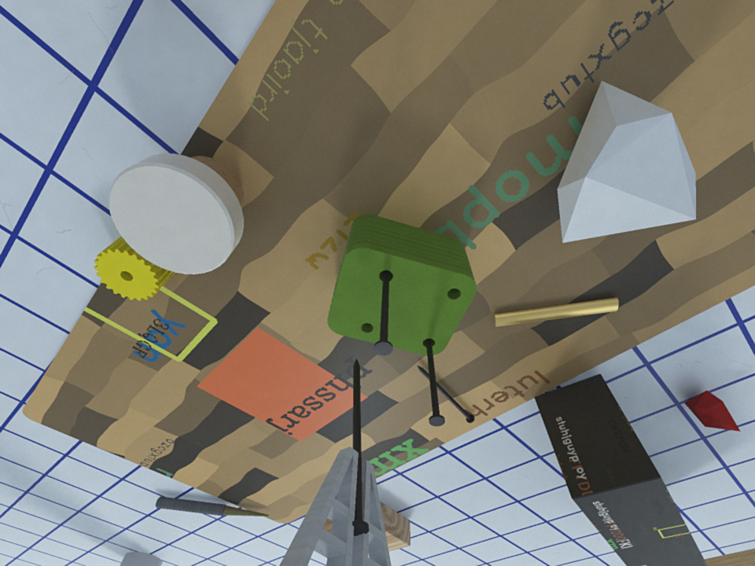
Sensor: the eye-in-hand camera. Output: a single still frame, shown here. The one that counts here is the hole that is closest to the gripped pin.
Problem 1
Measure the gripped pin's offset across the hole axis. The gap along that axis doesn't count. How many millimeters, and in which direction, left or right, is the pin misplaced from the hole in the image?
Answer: 3.1 mm, left
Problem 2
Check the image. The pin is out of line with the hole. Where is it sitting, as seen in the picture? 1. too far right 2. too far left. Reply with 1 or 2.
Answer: 2
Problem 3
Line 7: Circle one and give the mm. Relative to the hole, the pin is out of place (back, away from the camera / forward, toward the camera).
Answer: Forward, toward the camera, 2.2 mm
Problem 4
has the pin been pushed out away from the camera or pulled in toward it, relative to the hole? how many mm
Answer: pulled in toward the camera, 2.2 mm
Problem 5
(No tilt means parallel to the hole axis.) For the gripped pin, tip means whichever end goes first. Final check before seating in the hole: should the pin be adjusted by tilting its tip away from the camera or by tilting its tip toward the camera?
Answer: It should be adjusted by tilting its tip 4° toward the camera.
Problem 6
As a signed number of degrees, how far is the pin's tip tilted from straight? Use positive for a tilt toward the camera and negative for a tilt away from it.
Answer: -4°
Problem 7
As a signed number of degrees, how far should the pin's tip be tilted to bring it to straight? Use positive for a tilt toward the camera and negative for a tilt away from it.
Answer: +4°
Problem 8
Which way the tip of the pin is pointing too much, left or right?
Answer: It points too much to the left.
